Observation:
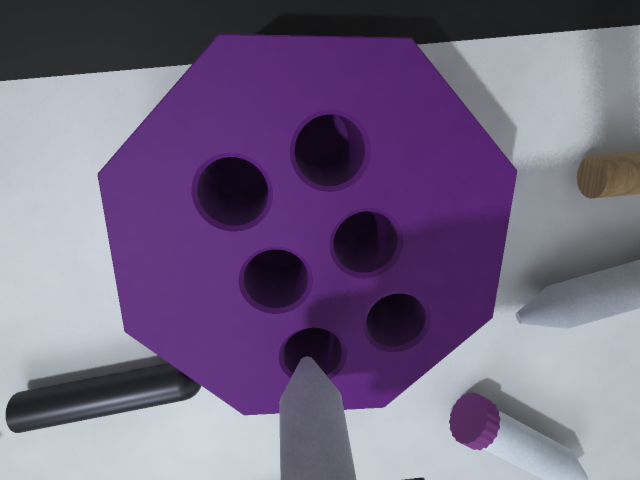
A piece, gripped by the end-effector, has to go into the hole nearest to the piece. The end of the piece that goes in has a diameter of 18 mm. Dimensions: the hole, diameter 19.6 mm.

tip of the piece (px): [306, 361]
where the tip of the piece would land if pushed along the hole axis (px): [306, 357]

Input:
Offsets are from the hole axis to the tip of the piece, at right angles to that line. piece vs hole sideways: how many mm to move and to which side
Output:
2.2 mm, right

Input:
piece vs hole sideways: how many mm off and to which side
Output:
2.2 mm, left
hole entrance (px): [313, 356]
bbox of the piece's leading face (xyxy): [299, 356, 313, 367]
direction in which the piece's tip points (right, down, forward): [-0.10, -0.47, 0.88]
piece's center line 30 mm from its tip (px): [315, 446]
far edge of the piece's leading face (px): [307, 367]

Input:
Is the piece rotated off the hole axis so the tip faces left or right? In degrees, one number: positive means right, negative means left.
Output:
0
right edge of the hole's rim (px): [342, 352]
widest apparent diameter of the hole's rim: 60 px
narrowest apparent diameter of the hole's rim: 51 px
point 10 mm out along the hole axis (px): [315, 375]
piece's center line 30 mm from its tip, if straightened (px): [313, 434]
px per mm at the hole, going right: 3.1

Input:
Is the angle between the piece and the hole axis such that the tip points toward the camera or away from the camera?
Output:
toward

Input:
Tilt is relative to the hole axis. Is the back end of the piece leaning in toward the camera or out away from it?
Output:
away
